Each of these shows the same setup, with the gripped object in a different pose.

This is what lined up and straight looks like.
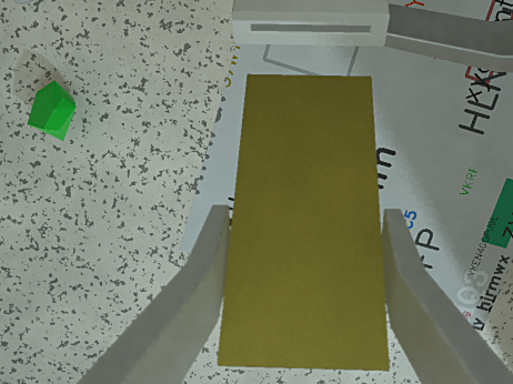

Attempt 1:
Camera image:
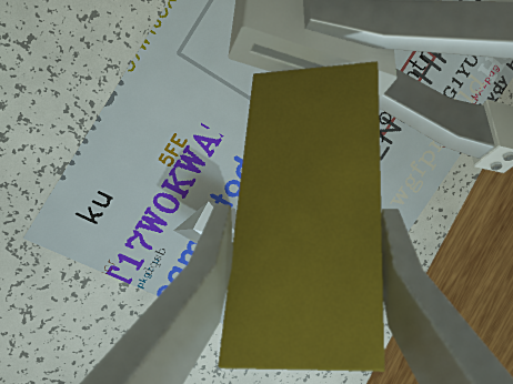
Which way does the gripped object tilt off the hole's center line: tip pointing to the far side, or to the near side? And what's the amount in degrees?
4 degrees to the near side

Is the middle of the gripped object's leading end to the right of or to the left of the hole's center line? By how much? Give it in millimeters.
0.2 mm right

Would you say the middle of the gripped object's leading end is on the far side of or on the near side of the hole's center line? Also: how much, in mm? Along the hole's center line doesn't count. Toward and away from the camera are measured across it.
0.4 mm to the near side

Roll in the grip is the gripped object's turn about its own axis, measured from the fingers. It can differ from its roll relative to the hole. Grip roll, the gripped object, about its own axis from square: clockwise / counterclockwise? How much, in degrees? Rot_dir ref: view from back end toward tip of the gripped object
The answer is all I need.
12 degrees counterclockwise

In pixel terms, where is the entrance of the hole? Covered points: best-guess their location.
(313, 67)

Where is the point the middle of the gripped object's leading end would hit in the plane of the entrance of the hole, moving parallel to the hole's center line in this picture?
(314, 66)

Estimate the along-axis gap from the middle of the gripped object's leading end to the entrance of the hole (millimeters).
1.0

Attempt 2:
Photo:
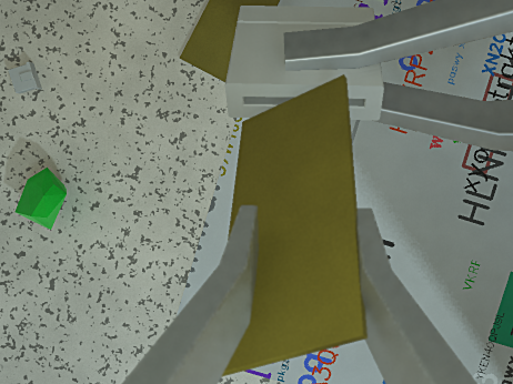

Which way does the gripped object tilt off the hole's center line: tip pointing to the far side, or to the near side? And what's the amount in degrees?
0 degrees

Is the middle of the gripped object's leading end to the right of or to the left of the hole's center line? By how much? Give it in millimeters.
3.8 mm left

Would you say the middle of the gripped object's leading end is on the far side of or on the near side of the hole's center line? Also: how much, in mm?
1.7 mm to the near side

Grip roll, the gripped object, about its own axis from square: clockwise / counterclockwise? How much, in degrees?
31 degrees counterclockwise

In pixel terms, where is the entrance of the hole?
(304, 102)

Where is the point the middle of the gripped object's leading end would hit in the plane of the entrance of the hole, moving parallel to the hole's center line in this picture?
(292, 97)

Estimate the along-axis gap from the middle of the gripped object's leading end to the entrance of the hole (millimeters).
1.4

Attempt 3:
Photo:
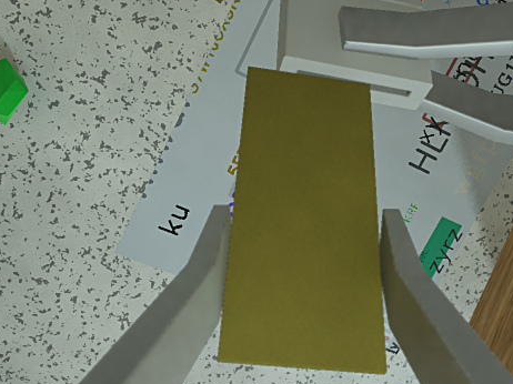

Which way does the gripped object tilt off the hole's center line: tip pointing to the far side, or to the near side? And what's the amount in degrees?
1 degree to the far side

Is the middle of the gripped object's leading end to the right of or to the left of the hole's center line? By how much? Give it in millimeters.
14.9 mm left

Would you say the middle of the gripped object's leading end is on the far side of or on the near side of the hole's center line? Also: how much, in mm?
12.7 mm to the near side

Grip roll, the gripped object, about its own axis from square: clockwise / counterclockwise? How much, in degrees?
11 degrees clockwise

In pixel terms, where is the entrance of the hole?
(353, 84)

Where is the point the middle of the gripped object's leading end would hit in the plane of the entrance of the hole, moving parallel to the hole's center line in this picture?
(309, 60)

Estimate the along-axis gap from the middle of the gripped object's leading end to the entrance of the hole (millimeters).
7.3
